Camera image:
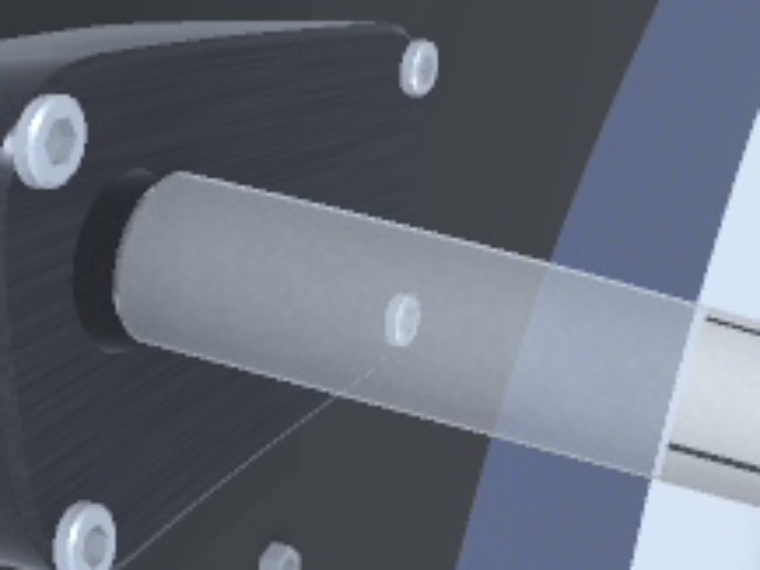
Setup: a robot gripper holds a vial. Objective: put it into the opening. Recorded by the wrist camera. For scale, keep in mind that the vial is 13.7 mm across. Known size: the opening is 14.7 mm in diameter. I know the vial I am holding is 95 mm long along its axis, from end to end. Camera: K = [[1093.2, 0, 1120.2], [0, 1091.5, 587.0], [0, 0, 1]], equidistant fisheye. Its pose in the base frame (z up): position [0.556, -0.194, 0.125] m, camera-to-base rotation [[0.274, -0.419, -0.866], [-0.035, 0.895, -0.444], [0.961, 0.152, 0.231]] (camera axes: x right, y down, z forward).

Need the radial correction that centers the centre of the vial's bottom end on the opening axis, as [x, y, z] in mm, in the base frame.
[0.1, 0.9, 0.0]

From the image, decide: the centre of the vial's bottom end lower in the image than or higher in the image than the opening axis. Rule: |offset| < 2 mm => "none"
none

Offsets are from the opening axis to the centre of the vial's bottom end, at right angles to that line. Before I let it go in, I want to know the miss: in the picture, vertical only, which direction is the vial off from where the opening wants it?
Up

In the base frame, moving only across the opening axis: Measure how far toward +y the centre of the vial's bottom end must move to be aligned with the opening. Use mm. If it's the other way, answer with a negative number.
+0.9

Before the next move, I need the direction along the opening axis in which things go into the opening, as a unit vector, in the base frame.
[0.00, 0.00, -1.00]

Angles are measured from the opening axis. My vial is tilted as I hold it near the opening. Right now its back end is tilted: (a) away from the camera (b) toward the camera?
a

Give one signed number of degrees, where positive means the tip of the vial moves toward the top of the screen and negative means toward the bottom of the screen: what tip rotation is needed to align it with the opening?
-7.1

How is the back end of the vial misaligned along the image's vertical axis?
Tilted down

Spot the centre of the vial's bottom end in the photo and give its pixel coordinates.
[154, 255]

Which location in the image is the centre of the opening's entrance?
[129, 261]

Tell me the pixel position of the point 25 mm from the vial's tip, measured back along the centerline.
[413, 321]

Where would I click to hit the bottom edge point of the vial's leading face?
[137, 331]

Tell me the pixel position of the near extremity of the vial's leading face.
[117, 253]

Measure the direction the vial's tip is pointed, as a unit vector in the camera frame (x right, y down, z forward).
[-0.89, -0.24, -0.39]

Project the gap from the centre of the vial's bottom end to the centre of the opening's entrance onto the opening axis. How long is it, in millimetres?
2.3 mm

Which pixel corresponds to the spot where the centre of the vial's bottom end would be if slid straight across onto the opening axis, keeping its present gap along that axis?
[148, 263]

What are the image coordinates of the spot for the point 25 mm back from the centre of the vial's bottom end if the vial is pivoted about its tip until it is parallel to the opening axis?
[405, 278]

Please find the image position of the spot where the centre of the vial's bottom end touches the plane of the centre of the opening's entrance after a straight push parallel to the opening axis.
[135, 253]
